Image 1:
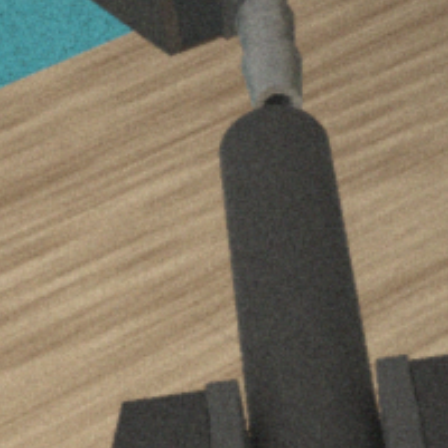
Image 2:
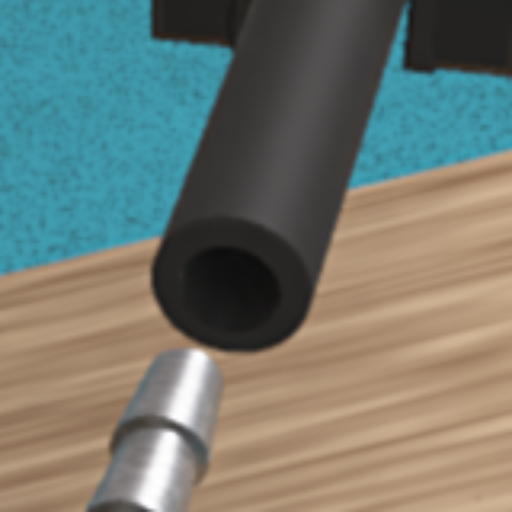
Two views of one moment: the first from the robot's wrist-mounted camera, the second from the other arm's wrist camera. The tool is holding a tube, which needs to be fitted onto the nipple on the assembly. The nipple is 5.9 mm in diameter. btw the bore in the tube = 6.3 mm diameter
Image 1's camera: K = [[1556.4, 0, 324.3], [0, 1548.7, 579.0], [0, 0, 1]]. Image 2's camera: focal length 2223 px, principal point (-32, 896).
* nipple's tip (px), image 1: (278, 106)
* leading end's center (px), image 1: (274, 150)
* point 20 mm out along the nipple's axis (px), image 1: (299, 246)
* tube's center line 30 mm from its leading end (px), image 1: (308, 386)
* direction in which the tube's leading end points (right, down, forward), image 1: [-0.11, -0.79, 0.61]
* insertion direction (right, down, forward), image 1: [-0.11, -0.79, 0.61]
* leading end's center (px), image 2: (229, 290)
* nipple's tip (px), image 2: (185, 379)
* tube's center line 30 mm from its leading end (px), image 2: (323, 21)
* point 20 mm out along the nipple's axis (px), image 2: (256, 182)
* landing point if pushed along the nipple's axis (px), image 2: (201, 370)
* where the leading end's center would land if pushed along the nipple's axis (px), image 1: (267, 100)
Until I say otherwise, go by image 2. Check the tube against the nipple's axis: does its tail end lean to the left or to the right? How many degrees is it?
0°
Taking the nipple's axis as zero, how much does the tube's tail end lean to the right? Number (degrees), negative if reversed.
0
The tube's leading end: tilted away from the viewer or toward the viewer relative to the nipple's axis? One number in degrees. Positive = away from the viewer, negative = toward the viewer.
0
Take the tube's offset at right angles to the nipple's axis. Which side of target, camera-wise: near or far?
Near.
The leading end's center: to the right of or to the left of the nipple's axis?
right
